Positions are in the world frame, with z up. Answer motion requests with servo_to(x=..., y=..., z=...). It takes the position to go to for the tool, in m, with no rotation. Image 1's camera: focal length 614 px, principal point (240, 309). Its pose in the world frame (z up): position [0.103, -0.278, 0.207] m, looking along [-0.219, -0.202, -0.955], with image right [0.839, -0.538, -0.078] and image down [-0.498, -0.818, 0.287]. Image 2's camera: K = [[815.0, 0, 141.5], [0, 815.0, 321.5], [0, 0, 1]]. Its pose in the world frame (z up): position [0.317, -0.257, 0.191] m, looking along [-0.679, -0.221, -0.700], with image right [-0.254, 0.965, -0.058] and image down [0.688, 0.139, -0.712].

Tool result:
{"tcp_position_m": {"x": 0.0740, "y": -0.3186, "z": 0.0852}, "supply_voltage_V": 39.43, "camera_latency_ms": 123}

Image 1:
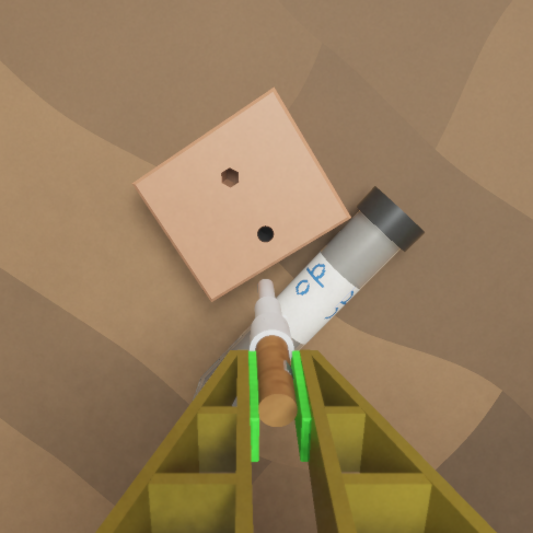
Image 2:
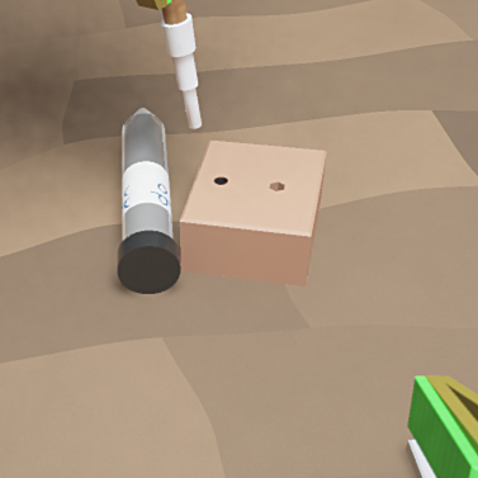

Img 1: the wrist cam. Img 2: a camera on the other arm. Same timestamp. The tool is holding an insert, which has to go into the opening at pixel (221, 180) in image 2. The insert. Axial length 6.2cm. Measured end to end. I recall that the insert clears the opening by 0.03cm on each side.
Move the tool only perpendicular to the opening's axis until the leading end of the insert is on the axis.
servo_to(x=0.0795, y=-0.3084, z=0.0852)
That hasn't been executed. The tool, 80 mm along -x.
servo_to(x=-0.0060, y=-0.3186, z=0.0852)
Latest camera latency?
123 ms
